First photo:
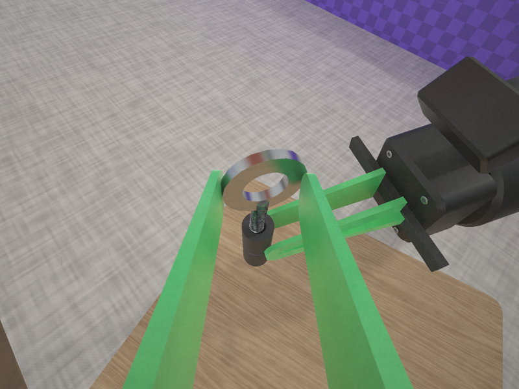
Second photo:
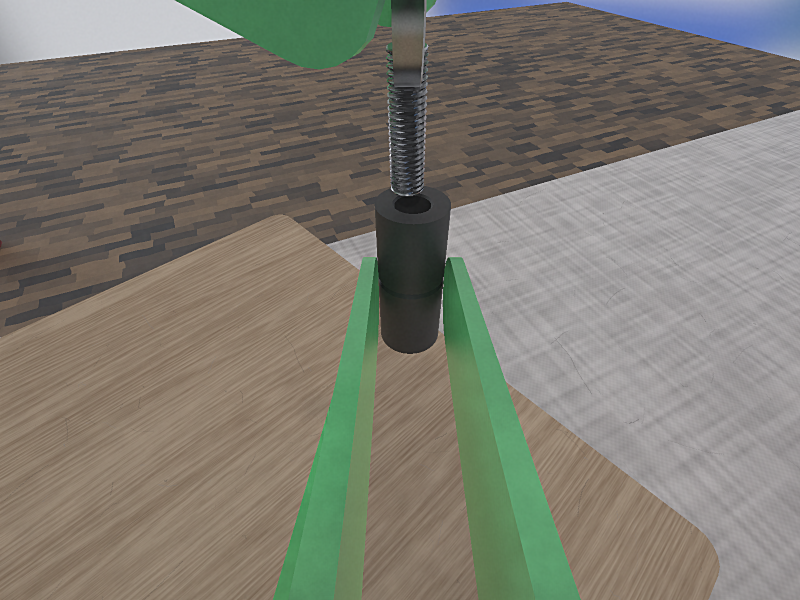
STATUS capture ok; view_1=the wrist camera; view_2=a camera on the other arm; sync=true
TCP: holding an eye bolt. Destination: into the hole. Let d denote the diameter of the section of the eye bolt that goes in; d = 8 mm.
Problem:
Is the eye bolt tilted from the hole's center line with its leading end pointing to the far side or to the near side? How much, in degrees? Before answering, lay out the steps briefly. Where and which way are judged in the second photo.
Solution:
If it were straight, the eye bolt would be seen about 62° from end-on
It's seen about 59° from end-on
Its back end leans 62 - 59 = 3° to the near side, so its leading end points to the far side
Answer: Far side, 3°
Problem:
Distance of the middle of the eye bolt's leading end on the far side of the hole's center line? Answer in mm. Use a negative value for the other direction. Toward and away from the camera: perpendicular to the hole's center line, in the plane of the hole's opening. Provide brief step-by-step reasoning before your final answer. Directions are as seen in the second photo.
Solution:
The second photo: leading end at [407, 188], hole at [412, 203]
The first photo: leading end at [256, 226], hole at [258, 225]
Let g be the gap along the axis, d the offset away from the second photo's camera, and s the offset to the right in the second photo
s ≈ -1.4 mm
In the second photo it looks 3.3 mm out along the axis: 0.87 g + 0.5 d = 3.3
In the first photo it looks -0.8 mm across the axis (right is positive): -0.95 d - 0.33 s = -0.8
Solving: g = 3.0 mm, d = 1.3 mm
Answer: 1.3
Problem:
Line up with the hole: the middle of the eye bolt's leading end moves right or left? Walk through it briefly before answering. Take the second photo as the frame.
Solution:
Leading end at [407, 188], hole at [412, 203]
Gap along the axis ≈ 3.1 mm
Pushed straight in, it lands at [407, 200]
Its miss has a component of 5.8 px left
Scale that way ≈ 4.17 px/mm
Offset = 5.8 / 4.17 = 1.4 mm
Answer: Right
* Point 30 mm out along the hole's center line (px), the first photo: [259, 197]
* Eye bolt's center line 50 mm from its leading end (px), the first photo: [266, 169]
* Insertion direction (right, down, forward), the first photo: [-0.03, 0.53, 0.85]
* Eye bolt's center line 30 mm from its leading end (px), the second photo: [407, 39]
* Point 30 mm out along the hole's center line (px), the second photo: [416, 58]
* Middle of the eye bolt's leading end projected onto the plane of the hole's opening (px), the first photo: [256, 228]
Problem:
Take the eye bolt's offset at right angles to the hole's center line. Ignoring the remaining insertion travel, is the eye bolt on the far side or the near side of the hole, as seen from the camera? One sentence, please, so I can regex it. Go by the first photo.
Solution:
It is on the near side.
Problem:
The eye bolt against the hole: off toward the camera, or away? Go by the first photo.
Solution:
toward the camera
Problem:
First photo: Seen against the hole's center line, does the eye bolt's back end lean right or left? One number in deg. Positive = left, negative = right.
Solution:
-3
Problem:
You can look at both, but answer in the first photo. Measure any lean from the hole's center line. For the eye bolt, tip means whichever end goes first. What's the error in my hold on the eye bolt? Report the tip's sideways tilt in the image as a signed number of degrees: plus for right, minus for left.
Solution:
-3°
